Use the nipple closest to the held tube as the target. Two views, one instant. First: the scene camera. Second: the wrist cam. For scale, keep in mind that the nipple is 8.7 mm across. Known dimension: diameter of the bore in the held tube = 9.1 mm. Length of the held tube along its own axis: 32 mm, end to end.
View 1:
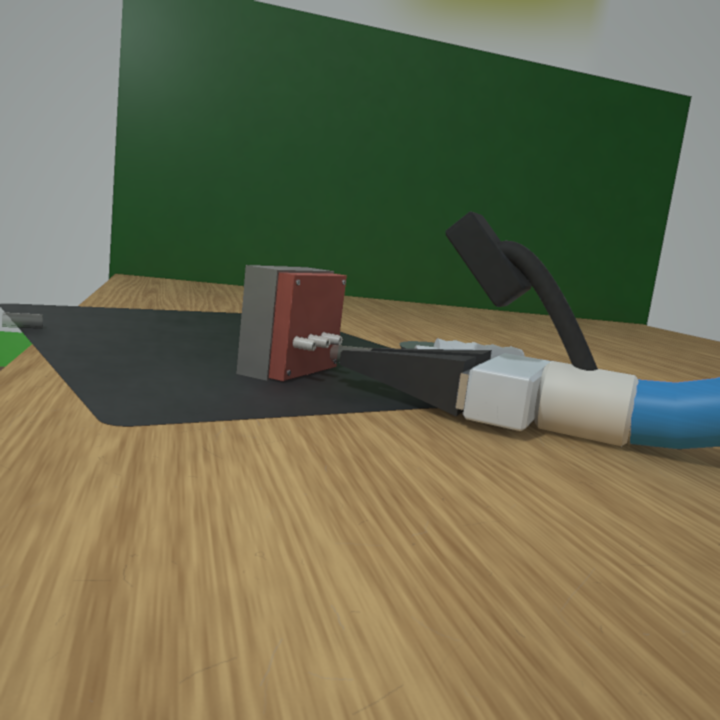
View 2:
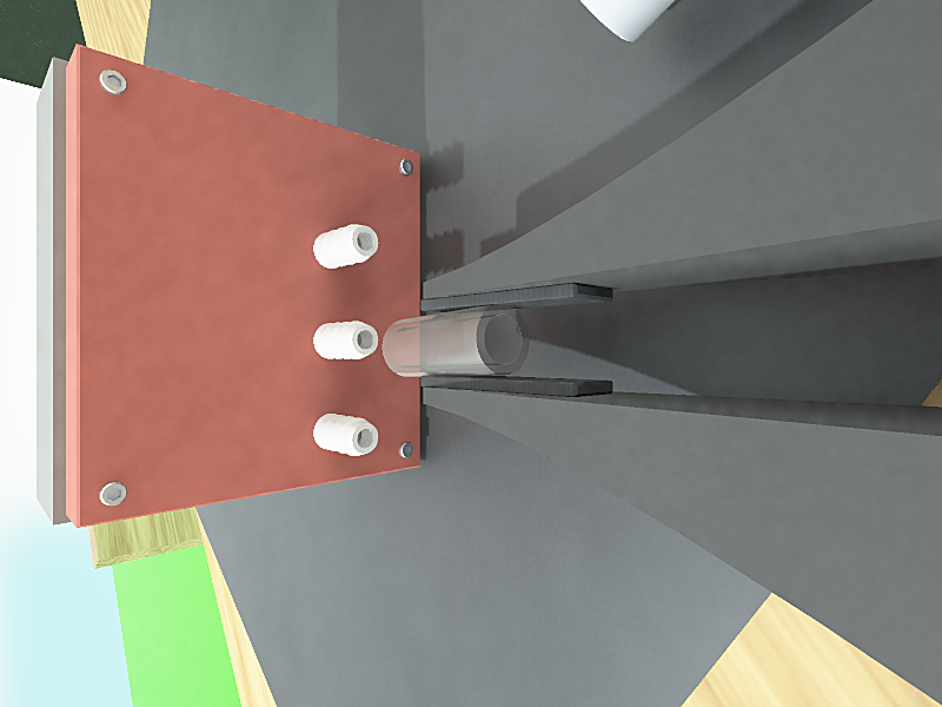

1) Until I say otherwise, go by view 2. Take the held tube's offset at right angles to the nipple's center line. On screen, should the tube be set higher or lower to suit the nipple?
higher

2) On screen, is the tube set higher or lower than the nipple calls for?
lower

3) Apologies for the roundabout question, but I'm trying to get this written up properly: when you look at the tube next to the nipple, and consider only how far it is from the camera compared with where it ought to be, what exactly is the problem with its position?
It's too far from the camera

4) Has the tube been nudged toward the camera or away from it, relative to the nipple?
Away from it

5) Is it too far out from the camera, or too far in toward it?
Too far out from the camera, 6.5 mm.

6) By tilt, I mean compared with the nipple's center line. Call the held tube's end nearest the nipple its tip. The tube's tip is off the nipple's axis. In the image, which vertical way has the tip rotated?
Down

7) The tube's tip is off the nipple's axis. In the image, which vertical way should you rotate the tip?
Up

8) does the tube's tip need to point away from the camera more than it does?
no

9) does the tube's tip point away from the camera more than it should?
yes

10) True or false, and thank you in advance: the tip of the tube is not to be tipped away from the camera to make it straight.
True
